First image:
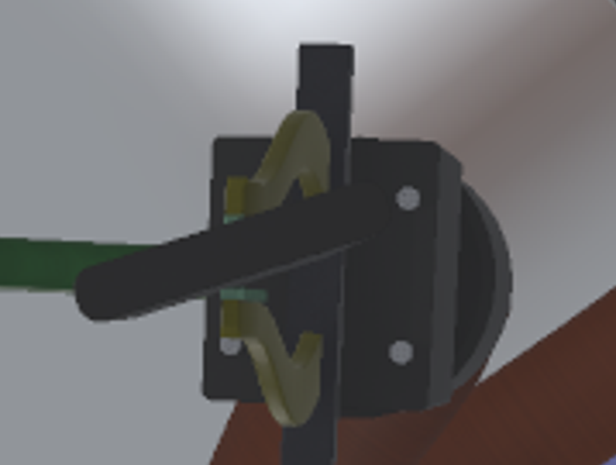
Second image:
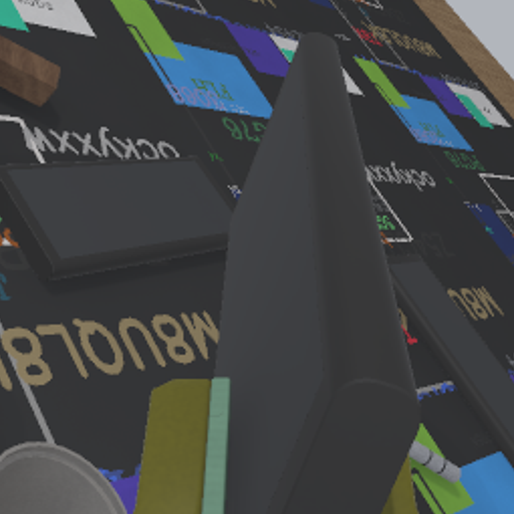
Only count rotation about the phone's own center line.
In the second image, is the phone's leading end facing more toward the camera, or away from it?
away

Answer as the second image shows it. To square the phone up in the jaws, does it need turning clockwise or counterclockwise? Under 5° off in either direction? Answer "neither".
counterclockwise
